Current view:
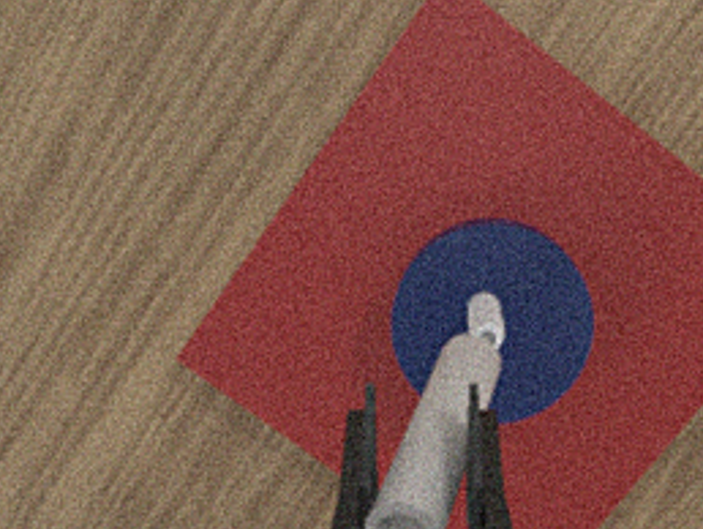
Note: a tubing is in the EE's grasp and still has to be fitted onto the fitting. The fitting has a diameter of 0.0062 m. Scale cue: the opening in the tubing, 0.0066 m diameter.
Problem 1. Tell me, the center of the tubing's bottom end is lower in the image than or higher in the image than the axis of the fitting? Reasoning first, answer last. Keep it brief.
Leading end at [470, 361], fitting at [487, 338]
Gap along the axis ≈ 9.5 mm
Pushed straight on, it lands at [470, 348]
Its miss has a component of 10.3 px down in the image
Scale that way ≈ 5.62 px/mm
Offset = 10.3 / 5.62 = 1.8 mm
Final answer: lower
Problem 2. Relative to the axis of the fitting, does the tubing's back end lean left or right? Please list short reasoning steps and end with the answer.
Leading end at [470, 361]
50 mm back along its center line: [407, 521]
If it were straight, that would be at [474, 449]
The difference has a component of 66.6 px left
At about 7.8 px/mm, that's 66.6 / 7.8 = 8.5 mm
Its back end leans asin(8.5 / 50) = 10° that way, so its leading end points right
Final answer: left
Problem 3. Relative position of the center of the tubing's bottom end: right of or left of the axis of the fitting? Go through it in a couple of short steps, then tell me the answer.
Leading end at [470, 361], fitting at [487, 338]
Gap along the axis ≈ 9.5 mm
Pushed straight on, it lands at [470, 348]
Its miss has a component of 16.9 px left
Scale that way ≈ 5.73 px/mm
Offset = 16.9 / 5.73 = 2.9 mm
Final answer: left
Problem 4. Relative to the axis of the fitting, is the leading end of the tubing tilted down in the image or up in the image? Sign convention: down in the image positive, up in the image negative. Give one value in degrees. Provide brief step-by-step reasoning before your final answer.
Leading end at [470, 361]
50 mm back along its center line: [407, 521]
If it were straight, that would be at [474, 449]
The difference has a component of 76.9 px down in the image
At about 7.38 px/mm, that's 76.9 / 7.38 = 10.4 mm
Its back end leans asin(10.4 / 50) = 12° that way, so its leading end points up in the image
Final answer: -12
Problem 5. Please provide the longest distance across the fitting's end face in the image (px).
28 px
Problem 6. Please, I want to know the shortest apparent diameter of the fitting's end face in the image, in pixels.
27 px
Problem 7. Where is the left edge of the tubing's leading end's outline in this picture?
[441, 358]
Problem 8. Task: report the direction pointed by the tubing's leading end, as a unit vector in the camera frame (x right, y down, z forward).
[0.20, -0.48, 0.86]
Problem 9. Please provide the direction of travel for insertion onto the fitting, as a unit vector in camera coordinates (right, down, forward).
[0.03, -0.29, 0.96]
